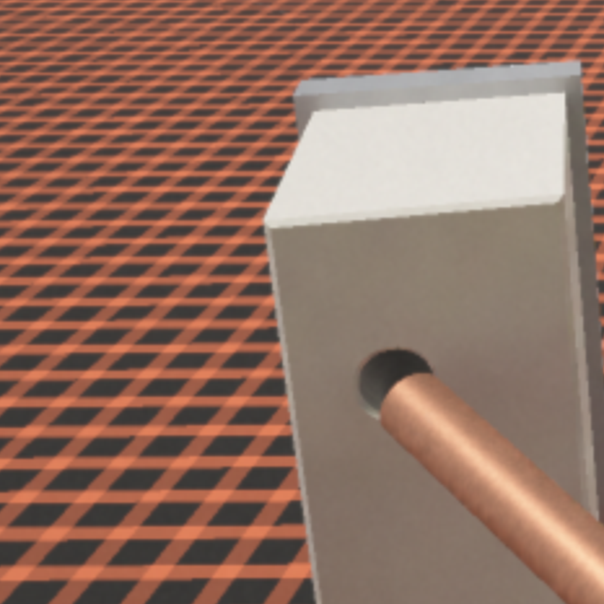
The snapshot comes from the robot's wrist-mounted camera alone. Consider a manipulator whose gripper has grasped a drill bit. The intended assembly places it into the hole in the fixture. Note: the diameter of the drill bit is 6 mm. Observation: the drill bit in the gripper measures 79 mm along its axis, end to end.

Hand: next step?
Swing the drill bit's rear end 35° to the left, pivoting on its leading end. Shift the drill bit 1.3 mm to the left and 1.3 mm further from the camera. Then slide it straight in.
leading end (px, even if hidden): (408, 400)
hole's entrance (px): (395, 384)
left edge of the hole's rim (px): (358, 379)
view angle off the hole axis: 28°
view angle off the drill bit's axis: 44°
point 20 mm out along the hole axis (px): (370, 502)
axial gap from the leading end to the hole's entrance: 5.2 mm
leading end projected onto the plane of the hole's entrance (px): (413, 373)
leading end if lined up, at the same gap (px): (389, 411)
